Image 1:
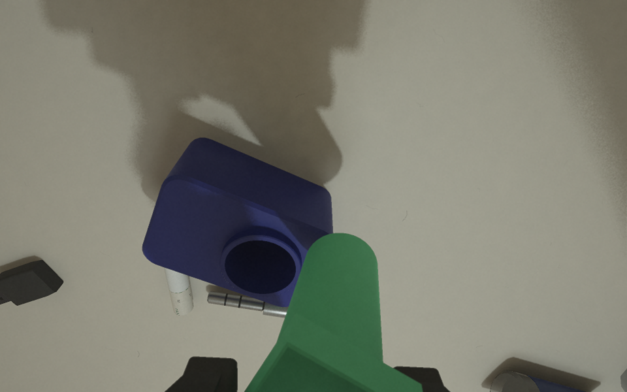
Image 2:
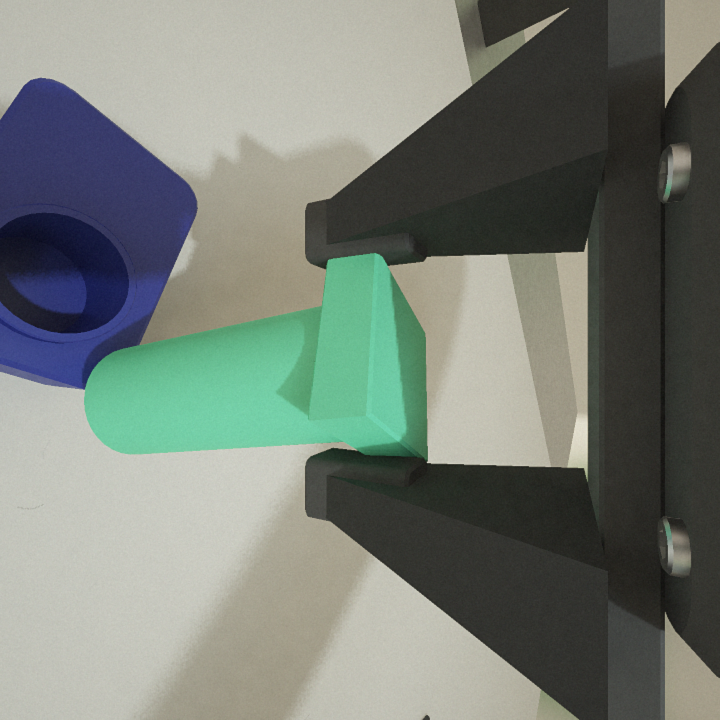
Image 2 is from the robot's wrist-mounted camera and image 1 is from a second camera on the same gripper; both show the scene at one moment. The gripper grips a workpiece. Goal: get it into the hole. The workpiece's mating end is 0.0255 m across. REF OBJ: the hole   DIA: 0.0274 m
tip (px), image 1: [340, 266]
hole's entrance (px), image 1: [260, 268]
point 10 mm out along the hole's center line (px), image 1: [256, 287]
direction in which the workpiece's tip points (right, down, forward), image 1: [0.13, -0.29, 0.95]
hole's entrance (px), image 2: [65, 274]
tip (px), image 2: [139, 400]
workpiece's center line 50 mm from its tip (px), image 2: [321, 375]
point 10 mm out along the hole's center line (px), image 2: [81, 268]
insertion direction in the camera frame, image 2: [-0.80, 0.00, 0.60]
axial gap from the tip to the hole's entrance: 9.9 mm
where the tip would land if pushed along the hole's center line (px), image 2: [121, 397]
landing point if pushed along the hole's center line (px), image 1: [339, 248]
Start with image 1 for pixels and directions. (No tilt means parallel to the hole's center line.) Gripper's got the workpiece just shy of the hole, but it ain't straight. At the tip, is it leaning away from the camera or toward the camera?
Away
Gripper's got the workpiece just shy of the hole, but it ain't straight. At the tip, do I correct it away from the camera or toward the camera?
Toward
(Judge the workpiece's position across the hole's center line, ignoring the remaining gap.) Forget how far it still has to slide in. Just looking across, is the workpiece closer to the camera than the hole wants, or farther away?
closer
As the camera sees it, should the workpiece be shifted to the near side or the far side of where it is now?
the far side
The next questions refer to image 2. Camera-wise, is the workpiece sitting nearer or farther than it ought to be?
farther
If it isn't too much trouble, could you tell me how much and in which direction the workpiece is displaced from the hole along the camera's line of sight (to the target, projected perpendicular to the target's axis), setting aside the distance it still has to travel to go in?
7.8 mm away from the camera
